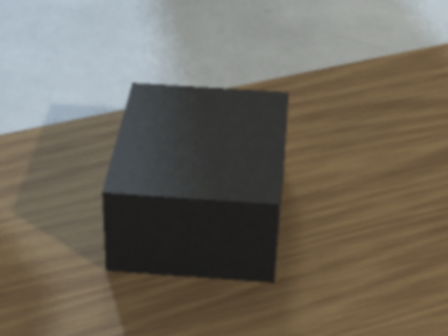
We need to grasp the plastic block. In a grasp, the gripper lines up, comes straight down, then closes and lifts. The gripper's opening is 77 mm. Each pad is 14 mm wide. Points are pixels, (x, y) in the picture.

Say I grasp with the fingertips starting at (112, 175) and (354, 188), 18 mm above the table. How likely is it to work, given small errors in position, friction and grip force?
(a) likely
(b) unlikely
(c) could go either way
c
